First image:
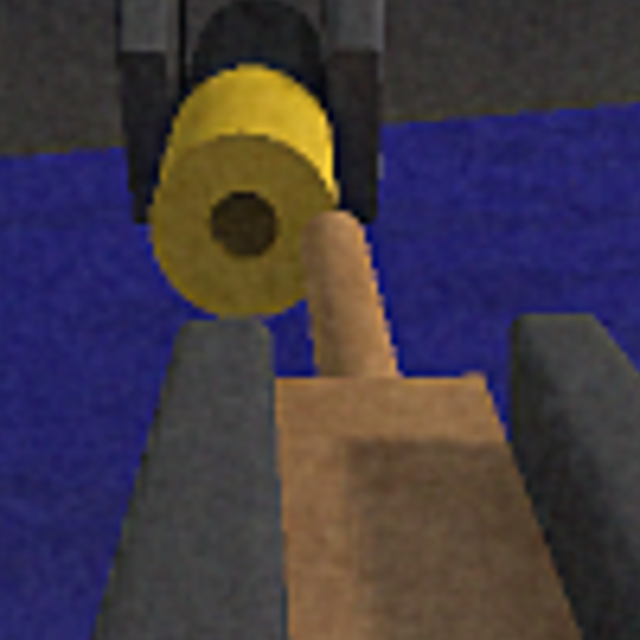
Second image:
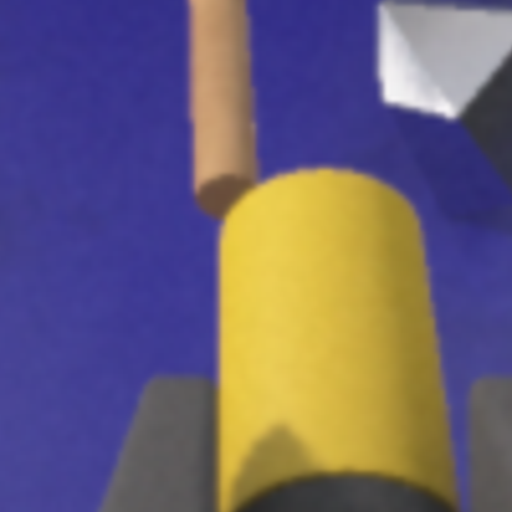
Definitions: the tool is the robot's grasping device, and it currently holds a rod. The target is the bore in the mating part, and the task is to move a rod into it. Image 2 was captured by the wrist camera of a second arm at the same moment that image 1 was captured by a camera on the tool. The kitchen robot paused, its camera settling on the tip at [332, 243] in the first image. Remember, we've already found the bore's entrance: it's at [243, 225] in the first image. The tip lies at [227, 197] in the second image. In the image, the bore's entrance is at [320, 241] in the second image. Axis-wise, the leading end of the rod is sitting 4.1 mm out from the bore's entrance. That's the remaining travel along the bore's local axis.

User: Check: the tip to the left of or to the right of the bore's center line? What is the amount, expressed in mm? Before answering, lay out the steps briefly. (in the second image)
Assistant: Tip at [227, 197], bore at [320, 241]
Gap along the axis ≈ 4.1 mm
Pushed straight in, it lands at [227, 241]
Its miss has a component of 93.4 px to the left
Scale that way ≈ 14.64 px/mm
Offset = 93.4 / 14.64 = 6.4 mm
Answer: Left, 6.4 mm
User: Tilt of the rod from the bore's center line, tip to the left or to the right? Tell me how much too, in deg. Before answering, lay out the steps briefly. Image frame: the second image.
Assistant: Tip at [227, 197]
10 mm back along its center line: [222, 99]
If it were straight, that would be at [227, 101]
The difference has a component of 4.5 px to the left
At about 13.08 px/mm, that's 4.5 / 13.08 = 0.3 mm
Its tail end leans asin(0.3 / 10) = 2° that way, so its tip points to the right
Answer: Right, 2°
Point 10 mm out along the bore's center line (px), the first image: [239, 270]
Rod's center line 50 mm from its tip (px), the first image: [398, 593]
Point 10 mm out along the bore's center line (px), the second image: [313, 138]
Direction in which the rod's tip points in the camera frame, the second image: [0.03, 0.57, -0.82]
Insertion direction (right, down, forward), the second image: [0.00, 0.56, -0.83]
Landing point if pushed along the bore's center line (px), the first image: [331, 225]
